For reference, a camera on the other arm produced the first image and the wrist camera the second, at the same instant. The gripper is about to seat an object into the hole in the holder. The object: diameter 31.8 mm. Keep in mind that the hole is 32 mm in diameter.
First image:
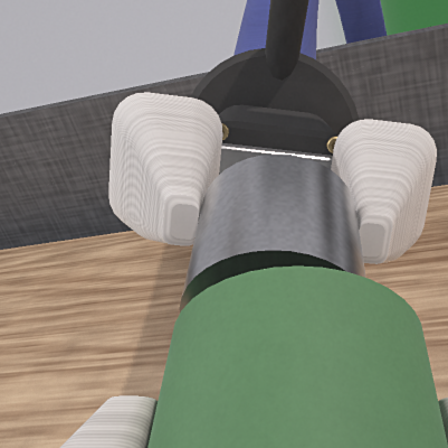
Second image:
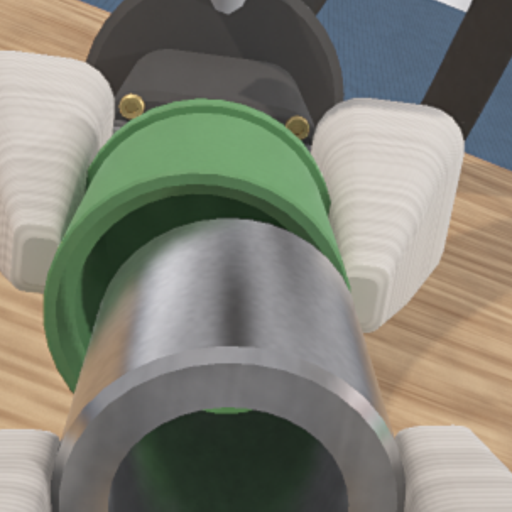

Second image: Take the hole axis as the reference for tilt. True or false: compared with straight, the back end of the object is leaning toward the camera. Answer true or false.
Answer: false
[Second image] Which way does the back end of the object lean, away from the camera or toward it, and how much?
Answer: Away from the camera, 3 degrees.
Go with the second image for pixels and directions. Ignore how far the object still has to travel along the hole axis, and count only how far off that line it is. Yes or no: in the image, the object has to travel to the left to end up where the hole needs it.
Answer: Yes
